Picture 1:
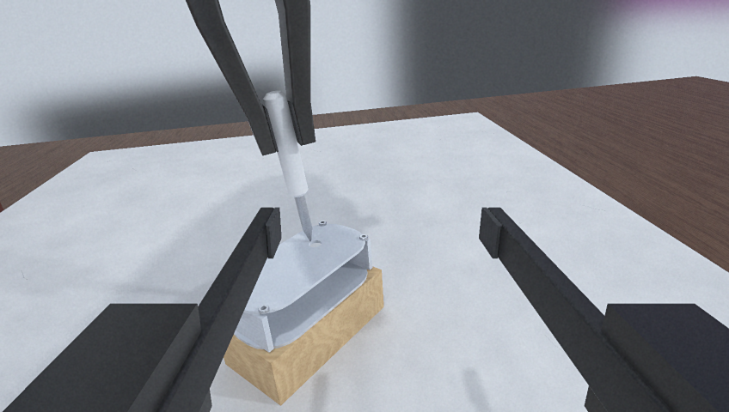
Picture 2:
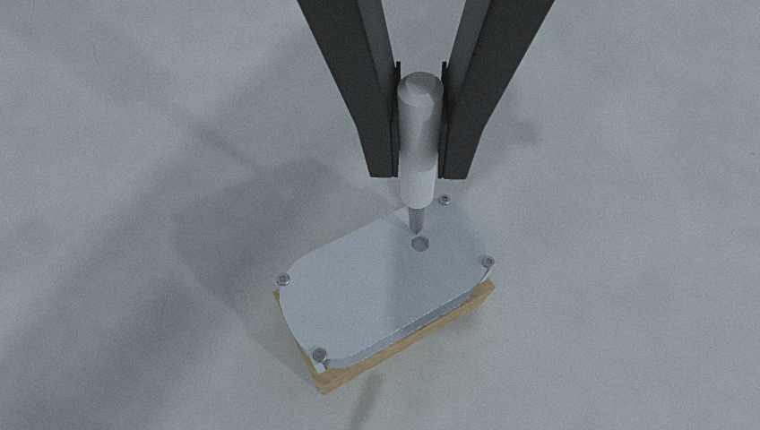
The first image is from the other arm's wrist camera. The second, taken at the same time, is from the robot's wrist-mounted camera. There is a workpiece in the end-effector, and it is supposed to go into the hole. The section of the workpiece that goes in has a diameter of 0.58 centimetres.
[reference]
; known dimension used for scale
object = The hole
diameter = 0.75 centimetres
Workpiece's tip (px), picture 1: [310, 241]
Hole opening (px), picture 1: [315, 243]
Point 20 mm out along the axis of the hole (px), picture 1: [311, 213]
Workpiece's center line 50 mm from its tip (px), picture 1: [290, 162]
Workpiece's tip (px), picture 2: [415, 234]
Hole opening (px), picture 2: [420, 243]
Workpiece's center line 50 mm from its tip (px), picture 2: [418, 167]
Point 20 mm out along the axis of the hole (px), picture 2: [426, 221]
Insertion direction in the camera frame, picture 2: [-0.03, 0.46, 0.89]
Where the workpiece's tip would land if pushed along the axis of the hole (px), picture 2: [415, 234]
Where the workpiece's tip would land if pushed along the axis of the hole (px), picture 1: [310, 241]

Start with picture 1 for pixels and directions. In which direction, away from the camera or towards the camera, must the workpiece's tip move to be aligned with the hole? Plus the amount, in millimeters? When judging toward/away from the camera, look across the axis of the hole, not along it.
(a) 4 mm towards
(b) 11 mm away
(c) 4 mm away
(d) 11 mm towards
a

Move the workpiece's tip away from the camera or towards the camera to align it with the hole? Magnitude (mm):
Towards, 4 mm

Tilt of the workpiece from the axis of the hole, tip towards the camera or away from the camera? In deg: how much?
Away, 1 degree

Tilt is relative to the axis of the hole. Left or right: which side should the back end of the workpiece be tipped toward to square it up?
Right

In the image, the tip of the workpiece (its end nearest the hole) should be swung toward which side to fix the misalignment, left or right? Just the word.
left

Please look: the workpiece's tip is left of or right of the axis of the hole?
Left

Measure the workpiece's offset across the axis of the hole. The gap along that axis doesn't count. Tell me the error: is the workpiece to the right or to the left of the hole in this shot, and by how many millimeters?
To the left, 2 millimeters
